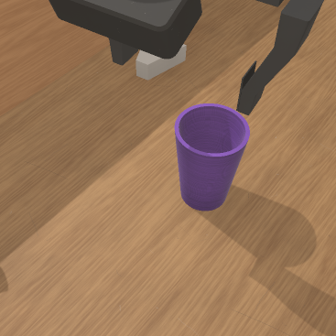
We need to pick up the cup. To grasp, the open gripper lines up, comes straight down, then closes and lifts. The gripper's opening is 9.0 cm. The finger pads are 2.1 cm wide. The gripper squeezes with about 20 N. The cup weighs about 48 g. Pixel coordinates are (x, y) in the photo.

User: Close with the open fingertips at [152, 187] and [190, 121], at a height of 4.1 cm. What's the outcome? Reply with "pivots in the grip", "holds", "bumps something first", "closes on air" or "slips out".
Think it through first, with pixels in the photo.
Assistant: Way in: clear.
The fingers overlap it by 4.5 cm from their tips.
They meet a corner or a slope.
That's too steep for friction to hold.
Answer: slips out
